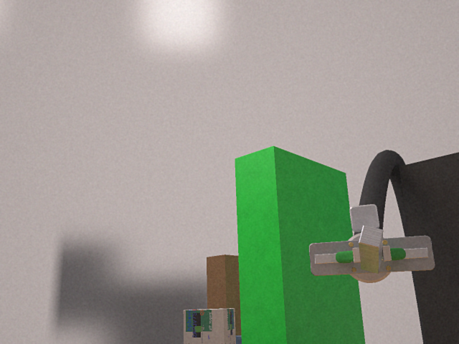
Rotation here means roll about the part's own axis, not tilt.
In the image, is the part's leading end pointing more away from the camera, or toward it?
toward
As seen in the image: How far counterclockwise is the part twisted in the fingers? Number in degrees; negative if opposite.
-20
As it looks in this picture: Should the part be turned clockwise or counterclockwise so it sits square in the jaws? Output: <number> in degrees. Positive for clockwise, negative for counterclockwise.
-20
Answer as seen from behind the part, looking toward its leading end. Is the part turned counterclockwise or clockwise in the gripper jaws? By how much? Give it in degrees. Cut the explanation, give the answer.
counterclockwise, 20 degrees
